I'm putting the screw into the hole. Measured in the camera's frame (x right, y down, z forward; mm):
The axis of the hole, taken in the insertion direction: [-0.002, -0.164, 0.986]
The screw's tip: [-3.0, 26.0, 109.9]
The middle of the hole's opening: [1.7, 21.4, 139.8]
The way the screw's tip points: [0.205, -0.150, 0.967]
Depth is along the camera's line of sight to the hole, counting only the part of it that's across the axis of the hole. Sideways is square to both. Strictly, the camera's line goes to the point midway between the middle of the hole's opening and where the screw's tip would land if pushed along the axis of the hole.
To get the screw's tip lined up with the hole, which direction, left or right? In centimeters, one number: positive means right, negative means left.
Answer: 0.48
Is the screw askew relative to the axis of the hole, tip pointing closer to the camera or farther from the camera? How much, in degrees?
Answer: 0.5° farther
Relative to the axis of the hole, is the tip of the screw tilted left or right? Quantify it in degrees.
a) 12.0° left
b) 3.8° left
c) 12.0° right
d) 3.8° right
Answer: c
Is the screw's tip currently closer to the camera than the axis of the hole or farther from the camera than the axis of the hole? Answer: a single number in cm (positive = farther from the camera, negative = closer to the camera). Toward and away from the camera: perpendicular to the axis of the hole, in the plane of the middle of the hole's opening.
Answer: -0.03
